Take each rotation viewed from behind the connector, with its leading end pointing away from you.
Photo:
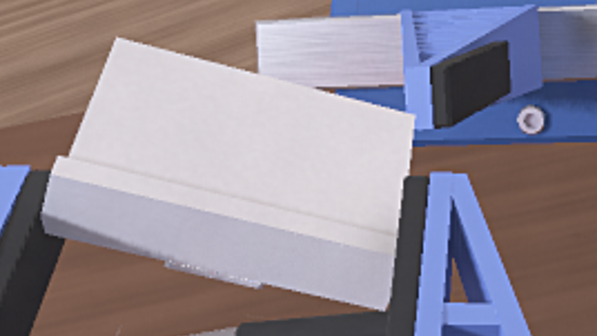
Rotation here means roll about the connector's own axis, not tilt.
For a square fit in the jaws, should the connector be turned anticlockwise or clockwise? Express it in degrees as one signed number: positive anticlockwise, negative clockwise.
19
